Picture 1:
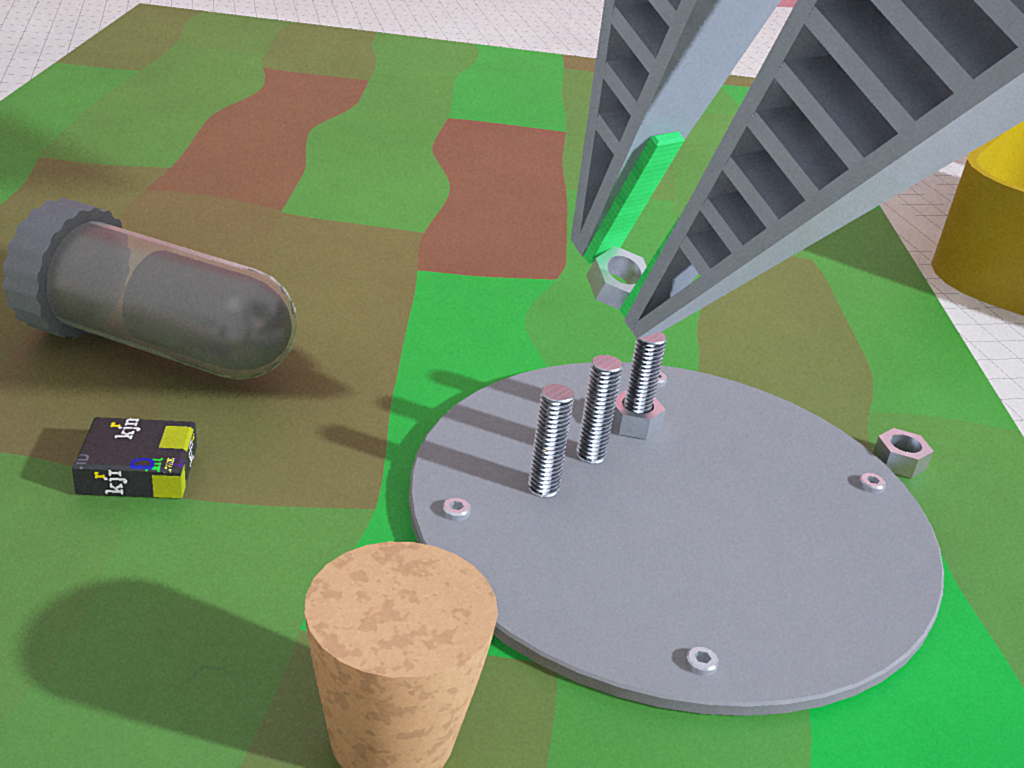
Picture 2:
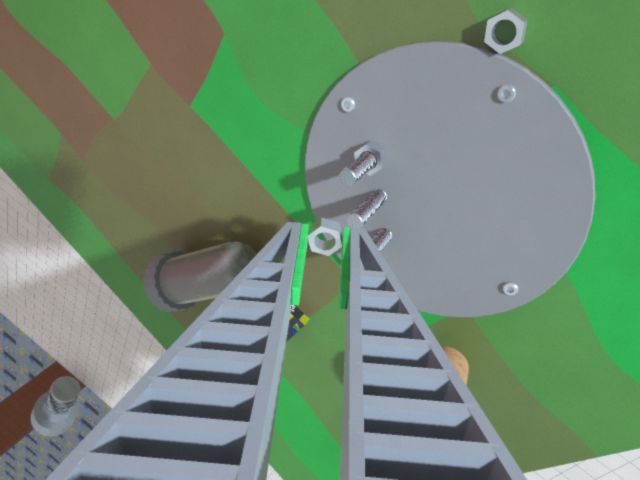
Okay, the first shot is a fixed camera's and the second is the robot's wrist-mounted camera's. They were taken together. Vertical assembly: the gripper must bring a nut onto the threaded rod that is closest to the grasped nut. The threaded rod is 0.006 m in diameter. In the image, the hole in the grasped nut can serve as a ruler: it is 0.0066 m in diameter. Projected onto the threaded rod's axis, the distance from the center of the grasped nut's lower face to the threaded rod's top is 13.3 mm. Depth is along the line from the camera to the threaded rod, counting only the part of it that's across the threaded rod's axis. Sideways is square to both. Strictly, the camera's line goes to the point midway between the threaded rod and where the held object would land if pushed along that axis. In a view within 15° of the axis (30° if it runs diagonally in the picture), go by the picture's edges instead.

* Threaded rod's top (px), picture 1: [607, 362]
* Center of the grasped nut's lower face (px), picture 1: [613, 287]
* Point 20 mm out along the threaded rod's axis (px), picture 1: [625, 265]
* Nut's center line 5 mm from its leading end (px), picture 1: [624, 270]
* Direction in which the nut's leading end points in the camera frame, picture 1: [-0.31, 0.55, 0.78]
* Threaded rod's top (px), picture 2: [354, 222]
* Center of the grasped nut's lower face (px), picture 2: [325, 231]
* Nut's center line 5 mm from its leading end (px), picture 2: [324, 241]
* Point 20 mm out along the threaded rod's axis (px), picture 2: [325, 250]
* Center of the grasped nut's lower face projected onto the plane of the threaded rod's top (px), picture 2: [344, 213]
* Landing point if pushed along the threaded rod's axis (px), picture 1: [602, 350]
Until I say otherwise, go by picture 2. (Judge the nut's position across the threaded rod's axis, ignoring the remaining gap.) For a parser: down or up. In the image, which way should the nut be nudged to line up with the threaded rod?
down
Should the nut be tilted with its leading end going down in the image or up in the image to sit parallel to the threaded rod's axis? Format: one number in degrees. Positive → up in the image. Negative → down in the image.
-22
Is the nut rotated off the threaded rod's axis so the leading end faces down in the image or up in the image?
Up
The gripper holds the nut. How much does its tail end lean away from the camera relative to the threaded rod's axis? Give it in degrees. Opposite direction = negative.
-13
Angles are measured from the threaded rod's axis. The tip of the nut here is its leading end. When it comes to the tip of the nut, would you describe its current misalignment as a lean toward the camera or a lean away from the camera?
Away
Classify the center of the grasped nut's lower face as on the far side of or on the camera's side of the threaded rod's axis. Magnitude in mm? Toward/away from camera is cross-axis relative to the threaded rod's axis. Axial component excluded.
0.5 mm to the far side
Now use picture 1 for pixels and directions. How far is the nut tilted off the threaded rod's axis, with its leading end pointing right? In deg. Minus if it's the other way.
-16
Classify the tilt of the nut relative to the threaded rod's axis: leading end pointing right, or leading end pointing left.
Left
